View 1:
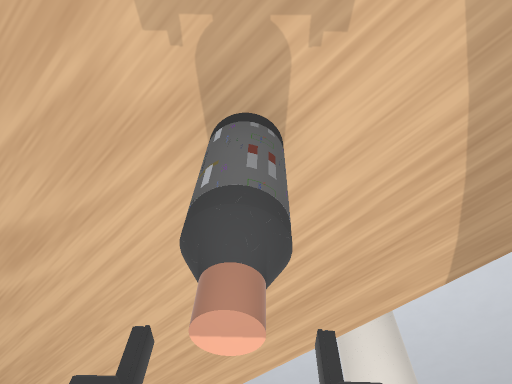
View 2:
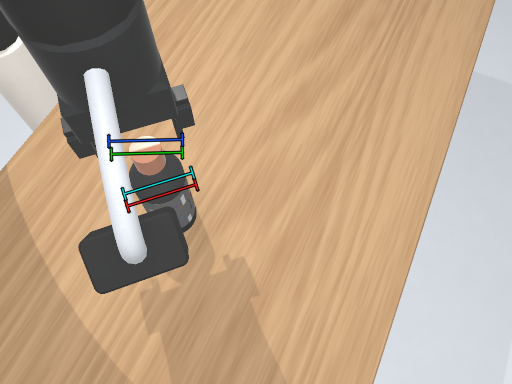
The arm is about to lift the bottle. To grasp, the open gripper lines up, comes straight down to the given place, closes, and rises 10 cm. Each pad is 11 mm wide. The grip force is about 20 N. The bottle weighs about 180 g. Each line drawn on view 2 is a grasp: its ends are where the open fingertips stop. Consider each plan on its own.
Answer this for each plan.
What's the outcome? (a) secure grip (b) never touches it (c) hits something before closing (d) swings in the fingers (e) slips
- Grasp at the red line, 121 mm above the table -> b
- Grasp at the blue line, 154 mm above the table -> b
